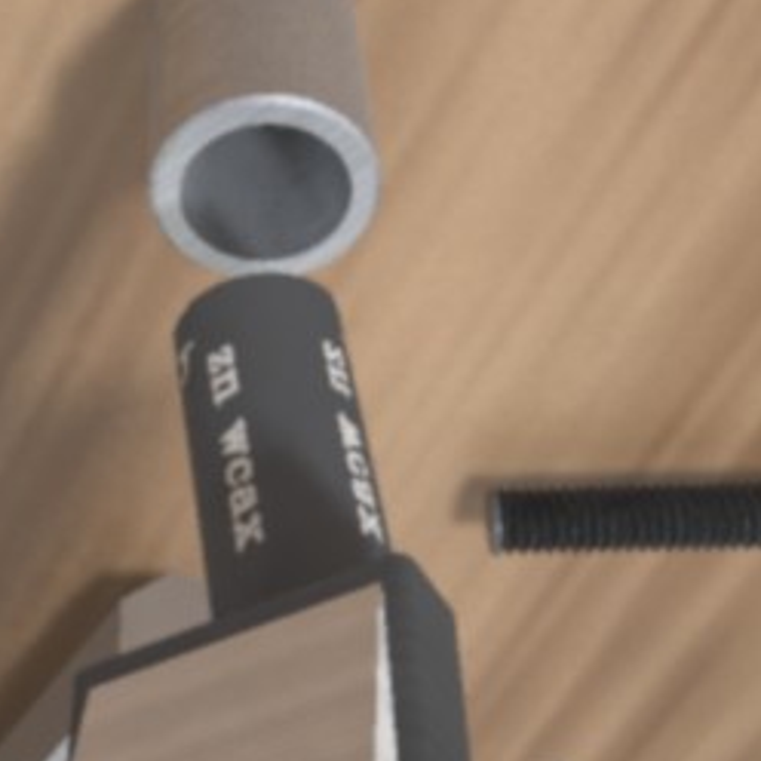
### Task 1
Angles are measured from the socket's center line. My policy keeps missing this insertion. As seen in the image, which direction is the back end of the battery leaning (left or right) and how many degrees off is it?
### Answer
Right, 5.5 degrees
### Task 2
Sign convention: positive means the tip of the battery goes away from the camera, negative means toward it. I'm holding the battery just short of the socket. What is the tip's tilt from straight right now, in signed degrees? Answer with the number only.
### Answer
-11.0
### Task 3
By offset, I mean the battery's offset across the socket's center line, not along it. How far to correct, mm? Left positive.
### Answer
-1 mm
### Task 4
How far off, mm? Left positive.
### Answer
1 mm
